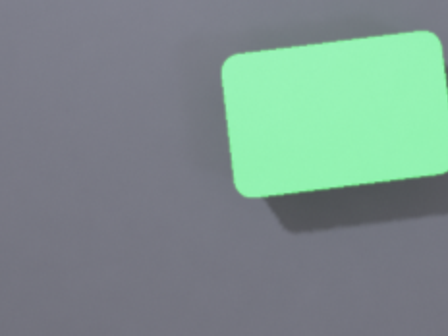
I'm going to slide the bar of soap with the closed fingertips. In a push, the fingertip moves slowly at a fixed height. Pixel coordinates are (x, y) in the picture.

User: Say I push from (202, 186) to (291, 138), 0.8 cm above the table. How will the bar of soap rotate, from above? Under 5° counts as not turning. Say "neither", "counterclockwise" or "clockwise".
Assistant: neither

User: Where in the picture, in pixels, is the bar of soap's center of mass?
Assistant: (339, 112)

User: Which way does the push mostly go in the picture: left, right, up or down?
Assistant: right
